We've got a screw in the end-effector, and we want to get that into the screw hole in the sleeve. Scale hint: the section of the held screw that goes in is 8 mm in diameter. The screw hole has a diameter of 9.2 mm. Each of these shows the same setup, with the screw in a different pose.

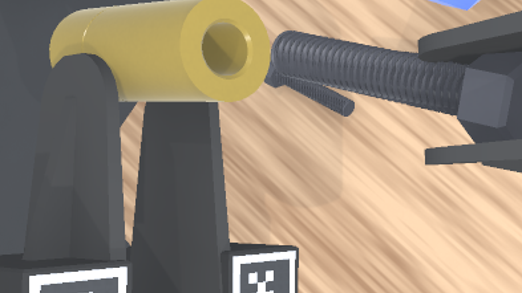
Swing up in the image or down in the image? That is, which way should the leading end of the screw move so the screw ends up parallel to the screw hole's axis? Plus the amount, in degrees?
down, 11 degrees
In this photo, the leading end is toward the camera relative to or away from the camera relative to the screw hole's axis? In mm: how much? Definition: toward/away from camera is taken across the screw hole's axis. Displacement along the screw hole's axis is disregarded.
away, 2.6 mm
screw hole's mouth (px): x=227, y=49

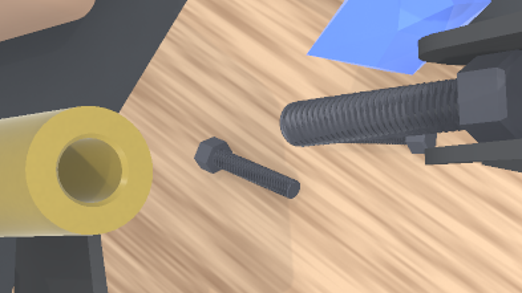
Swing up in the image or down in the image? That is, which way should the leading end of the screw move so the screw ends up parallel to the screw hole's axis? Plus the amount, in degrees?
0 degrees
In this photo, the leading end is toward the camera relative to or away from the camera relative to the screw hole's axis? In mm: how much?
away, 30.8 mm
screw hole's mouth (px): x=93, y=170
